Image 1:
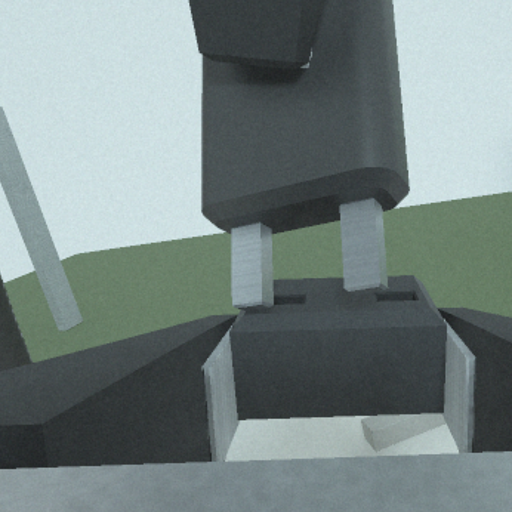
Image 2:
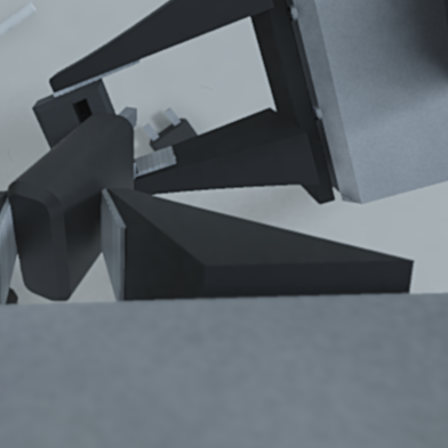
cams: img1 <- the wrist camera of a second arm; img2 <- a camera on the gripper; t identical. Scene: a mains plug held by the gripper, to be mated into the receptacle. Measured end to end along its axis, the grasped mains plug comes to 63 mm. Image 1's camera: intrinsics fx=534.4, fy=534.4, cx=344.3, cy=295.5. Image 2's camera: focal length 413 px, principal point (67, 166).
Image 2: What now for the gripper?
Swing the mains plug's tail end 30° right and 7° towards the camera, pivoting on its tip. Twist it 23° counterclockwise, as seen from its tail end. Shift the mains plug 0.013 m left and 0.004 m towards the camera. Then guide it straight in.

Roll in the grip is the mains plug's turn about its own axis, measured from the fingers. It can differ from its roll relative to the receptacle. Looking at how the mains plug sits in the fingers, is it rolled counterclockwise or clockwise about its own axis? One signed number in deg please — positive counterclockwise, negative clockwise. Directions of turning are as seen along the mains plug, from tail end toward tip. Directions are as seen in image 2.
+4
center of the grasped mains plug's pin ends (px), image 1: (307, 299)
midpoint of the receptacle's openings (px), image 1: (340, 297)
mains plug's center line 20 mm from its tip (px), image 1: (302, 192)
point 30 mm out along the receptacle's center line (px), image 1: (335, 140)
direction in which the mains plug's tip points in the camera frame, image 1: [0.06, 0.97, -0.22]
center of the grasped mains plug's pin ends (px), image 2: (131, 142)
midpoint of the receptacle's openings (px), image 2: (94, 138)
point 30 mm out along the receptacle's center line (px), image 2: (95, 162)
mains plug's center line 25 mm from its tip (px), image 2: (101, 176)
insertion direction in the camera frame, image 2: [0.05, -0.32, 0.95]
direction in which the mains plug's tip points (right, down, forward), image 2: [0.50, -0.47, 0.73]
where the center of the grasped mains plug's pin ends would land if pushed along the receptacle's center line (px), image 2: (130, 140)
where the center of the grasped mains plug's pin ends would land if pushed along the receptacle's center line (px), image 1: (308, 320)

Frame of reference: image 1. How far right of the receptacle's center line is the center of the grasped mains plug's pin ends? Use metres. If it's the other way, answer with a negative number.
-0.006

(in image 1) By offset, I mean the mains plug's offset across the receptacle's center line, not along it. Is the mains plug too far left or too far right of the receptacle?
left
